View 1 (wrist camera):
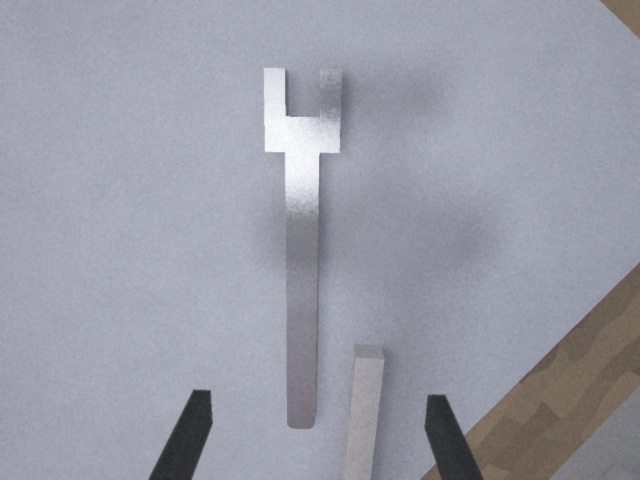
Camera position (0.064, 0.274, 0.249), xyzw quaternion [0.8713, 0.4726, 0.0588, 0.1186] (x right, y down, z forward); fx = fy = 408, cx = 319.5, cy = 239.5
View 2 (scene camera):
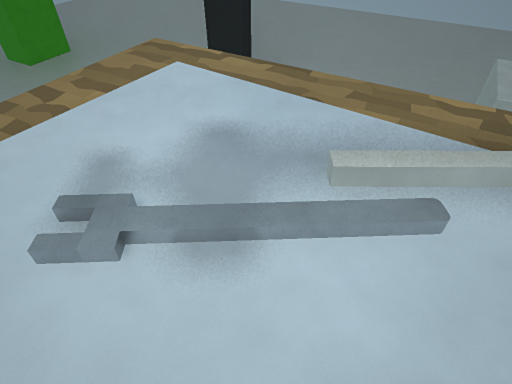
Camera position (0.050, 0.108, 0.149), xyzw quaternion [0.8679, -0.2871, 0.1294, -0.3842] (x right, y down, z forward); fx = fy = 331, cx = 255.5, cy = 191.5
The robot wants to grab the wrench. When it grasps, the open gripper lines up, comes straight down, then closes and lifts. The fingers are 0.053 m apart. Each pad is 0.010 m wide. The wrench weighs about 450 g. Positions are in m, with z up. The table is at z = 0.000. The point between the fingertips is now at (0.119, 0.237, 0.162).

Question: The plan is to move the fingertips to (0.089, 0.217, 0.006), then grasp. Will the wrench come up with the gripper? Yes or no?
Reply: No

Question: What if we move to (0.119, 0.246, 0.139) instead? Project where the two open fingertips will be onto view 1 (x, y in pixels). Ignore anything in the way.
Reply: (257, 341) and (435, 345)

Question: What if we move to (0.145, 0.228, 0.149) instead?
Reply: (253, 454) and (432, 458)

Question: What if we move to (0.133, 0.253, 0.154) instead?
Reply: (300, 394) and (498, 399)

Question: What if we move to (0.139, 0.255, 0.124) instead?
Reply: (318, 350) and (473, 353)
